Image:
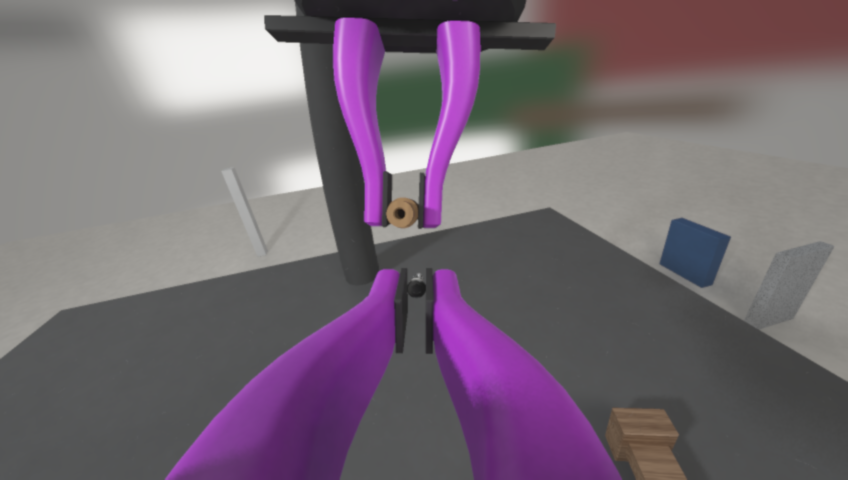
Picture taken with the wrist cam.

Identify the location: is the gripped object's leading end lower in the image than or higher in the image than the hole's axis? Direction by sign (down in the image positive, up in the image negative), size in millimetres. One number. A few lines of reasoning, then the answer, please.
Leading end at (418, 278), hole at (399, 213)
Gap along the axis ≈ 0.3 mm
Pushed straight in, it lands at (418, 278)
Its miss has a component of 64.0 px down in the image
Scale that way ≈ 2.59 px/mm
Offset = 64.0 / 2.59 = 24.7 mm
Answer: +24.7

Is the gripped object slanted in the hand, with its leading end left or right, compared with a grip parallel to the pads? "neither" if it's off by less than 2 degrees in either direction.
neither

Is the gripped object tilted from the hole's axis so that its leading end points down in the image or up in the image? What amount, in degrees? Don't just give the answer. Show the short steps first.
Leading end at (418, 278)
20 mm back along its center line: (416, 288)
If it were straight, that would be at (415, 292)
The difference has a component of 3.9 px up in the image
At about 3.03 px/mm, that's 3.9 / 3.03 = 1.3 mm
Its back end leans asin(1.3 / 20) = 4° that way, so its leading end points down in the image
Answer: Down, 4 degrees

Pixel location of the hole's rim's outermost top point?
(399, 208)

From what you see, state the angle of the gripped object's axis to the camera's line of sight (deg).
10 degrees

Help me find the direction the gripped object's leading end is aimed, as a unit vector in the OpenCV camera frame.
[0.01, -0.04, 1.00]

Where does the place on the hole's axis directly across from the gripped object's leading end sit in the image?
(399, 213)

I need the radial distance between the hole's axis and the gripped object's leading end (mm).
25.7 mm
